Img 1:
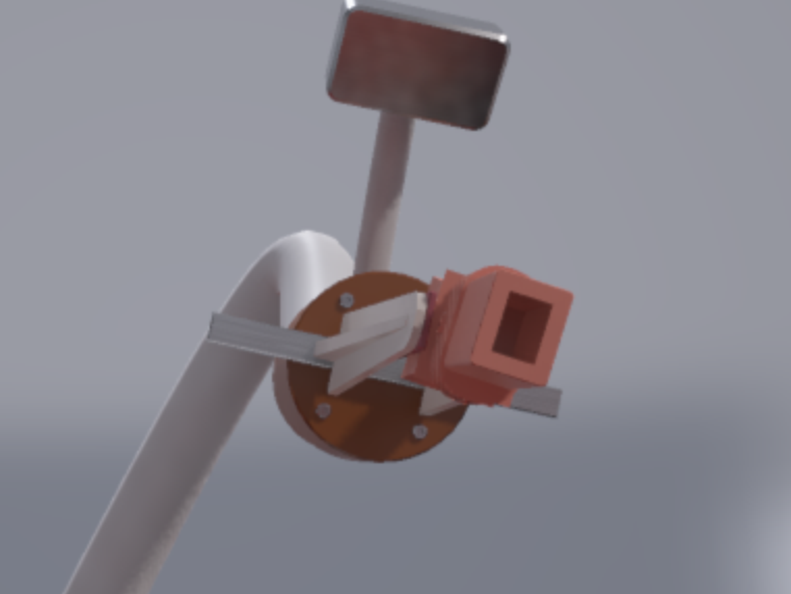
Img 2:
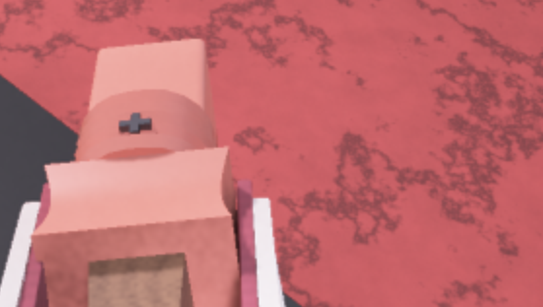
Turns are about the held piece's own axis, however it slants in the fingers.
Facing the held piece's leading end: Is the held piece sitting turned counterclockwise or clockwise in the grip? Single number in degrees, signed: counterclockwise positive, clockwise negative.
-5.5
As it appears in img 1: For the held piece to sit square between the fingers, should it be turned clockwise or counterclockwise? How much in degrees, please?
Counterclockwise, 5.5°
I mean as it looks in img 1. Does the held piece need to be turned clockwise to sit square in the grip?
No
